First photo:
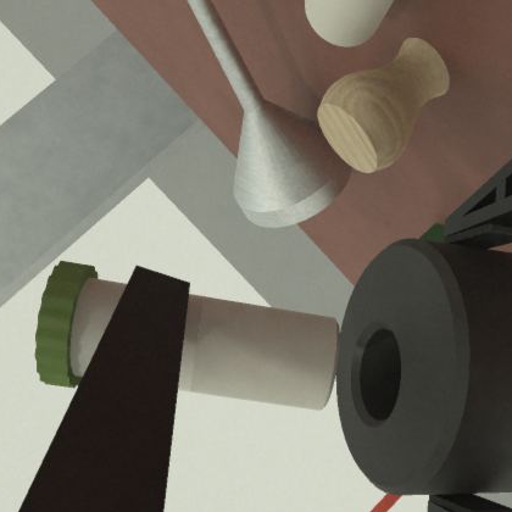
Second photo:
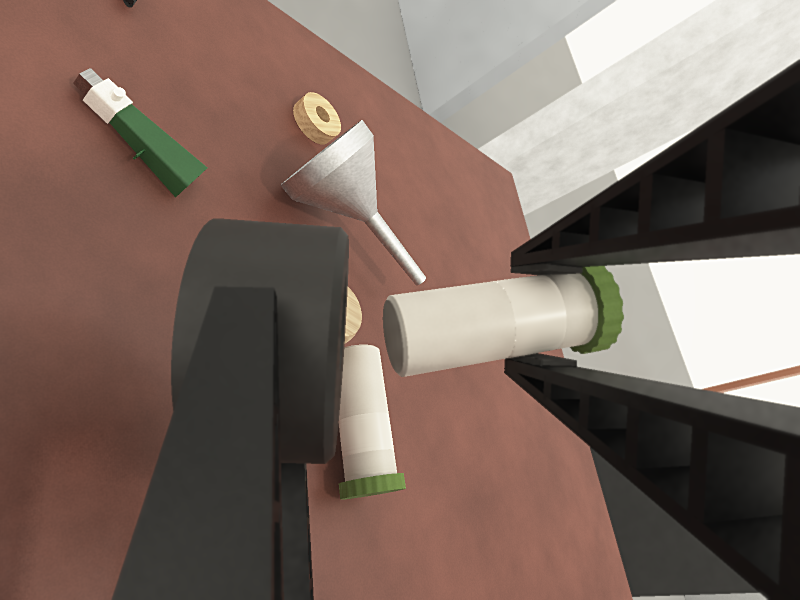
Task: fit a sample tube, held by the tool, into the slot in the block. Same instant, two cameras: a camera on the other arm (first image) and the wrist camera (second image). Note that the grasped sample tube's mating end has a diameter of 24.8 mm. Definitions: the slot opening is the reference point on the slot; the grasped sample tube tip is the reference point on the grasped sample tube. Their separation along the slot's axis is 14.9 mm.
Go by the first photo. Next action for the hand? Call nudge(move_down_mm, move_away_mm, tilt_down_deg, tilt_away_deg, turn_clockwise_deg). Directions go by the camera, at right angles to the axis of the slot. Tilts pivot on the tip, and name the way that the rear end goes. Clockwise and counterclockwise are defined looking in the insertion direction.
nudge(1.9, 3.4, 5, -15, 0)
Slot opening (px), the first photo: (374, 374)
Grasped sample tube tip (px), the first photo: (330, 364)
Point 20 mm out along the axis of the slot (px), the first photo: (307, 370)
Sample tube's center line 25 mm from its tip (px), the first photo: (235, 350)
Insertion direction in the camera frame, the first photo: [0.92, 0.05, 0.38]
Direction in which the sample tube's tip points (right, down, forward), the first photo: [0.98, 0.15, 0.13]
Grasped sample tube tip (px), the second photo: (392, 336)
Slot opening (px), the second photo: (343, 320)
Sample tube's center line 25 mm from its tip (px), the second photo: (469, 324)
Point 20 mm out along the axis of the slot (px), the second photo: (410, 324)
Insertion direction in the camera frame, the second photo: [-0.99, -0.06, -0.09]
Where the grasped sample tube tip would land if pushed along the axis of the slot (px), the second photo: (342, 333)
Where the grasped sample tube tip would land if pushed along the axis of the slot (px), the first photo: (380, 367)
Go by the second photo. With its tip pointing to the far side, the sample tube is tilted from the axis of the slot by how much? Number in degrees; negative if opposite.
-10.4
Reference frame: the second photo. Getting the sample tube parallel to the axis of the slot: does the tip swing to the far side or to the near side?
Far side
